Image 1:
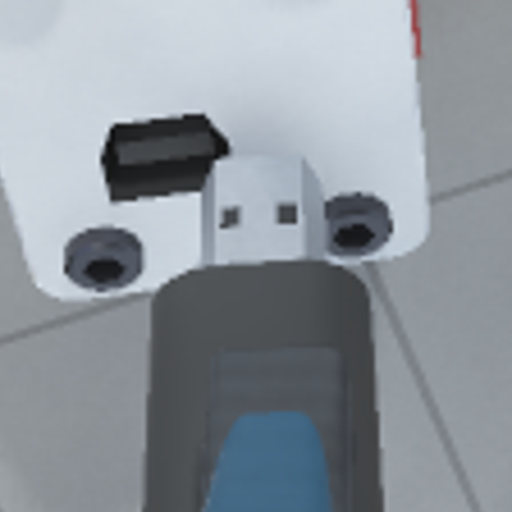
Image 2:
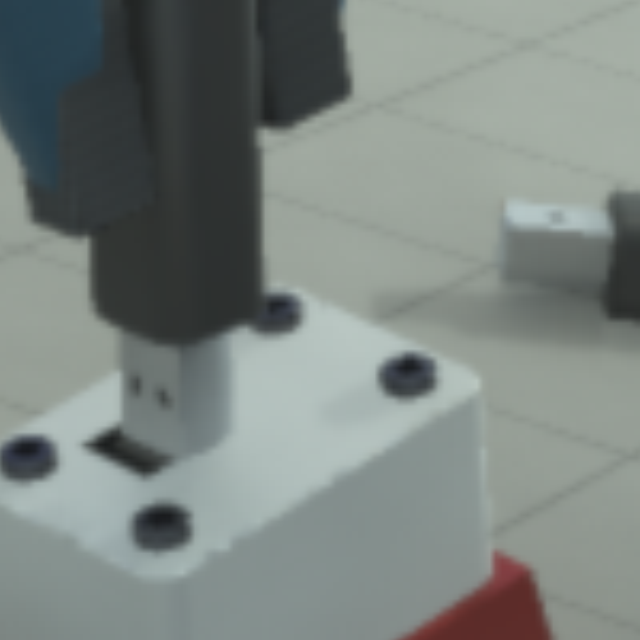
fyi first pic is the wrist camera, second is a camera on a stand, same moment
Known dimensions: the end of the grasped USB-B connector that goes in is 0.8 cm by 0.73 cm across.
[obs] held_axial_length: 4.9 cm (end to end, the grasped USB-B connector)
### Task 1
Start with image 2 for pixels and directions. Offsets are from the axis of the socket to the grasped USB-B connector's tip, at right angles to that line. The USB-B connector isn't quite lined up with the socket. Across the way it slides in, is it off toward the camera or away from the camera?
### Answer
toward
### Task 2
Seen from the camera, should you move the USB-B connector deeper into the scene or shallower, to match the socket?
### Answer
Deeper
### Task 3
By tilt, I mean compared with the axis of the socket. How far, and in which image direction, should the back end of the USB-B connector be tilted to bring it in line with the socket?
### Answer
3° to the left
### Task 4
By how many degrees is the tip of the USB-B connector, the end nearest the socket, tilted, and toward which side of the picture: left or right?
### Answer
3° to the left
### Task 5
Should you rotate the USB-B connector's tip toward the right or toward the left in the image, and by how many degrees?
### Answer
Toward the right, 3°
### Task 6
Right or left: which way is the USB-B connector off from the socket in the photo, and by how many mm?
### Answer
Right, 3.4 mm
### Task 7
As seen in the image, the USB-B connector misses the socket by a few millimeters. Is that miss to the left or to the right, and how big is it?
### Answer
To the right, 3.4 mm
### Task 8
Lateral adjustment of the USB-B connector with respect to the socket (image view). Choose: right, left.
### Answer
Left
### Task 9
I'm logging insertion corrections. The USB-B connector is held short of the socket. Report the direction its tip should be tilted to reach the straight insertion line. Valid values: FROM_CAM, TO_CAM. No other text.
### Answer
FROM_CAM
